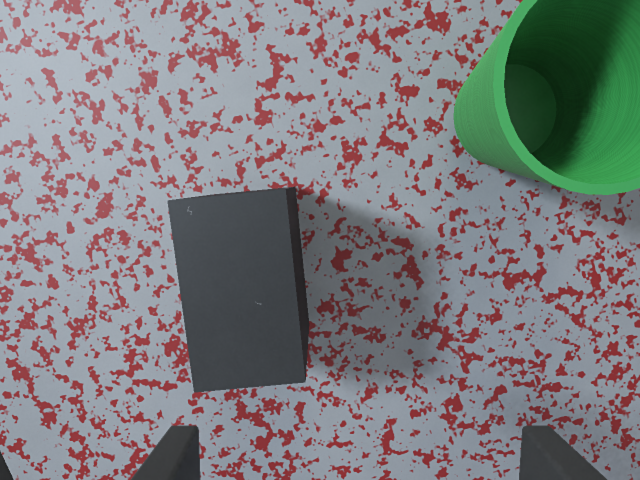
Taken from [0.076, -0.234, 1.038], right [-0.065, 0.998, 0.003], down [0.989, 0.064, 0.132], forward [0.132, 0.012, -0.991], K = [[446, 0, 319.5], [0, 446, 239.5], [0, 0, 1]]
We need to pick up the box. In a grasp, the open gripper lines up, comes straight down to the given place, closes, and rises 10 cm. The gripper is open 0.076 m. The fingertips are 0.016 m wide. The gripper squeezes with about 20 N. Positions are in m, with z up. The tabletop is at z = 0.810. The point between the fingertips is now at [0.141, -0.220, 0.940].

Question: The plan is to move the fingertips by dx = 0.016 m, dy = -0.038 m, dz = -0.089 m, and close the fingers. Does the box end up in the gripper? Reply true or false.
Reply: true

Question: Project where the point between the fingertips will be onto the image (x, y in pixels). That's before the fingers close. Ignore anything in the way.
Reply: [251, 360]

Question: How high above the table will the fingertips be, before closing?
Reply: 0.041 m
